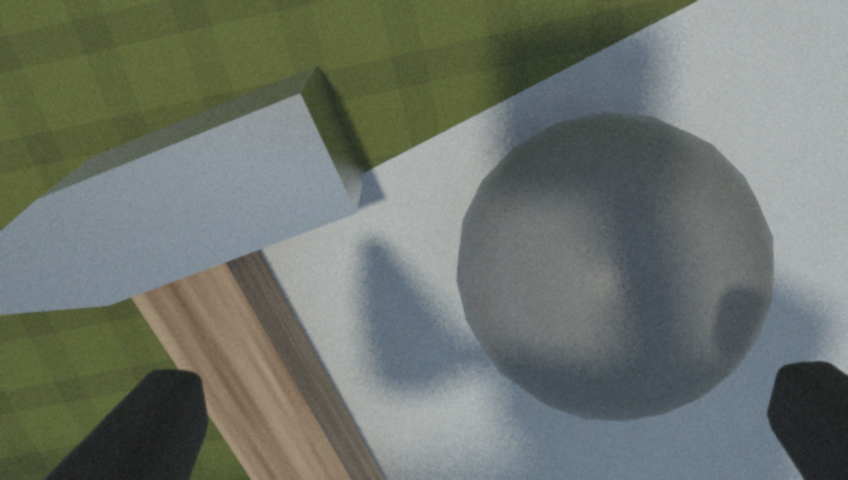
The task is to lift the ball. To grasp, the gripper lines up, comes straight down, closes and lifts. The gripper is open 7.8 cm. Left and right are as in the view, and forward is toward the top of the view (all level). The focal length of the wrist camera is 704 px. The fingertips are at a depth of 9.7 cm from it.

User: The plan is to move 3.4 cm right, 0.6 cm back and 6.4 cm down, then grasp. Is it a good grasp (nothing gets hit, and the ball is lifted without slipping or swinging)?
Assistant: Yes.
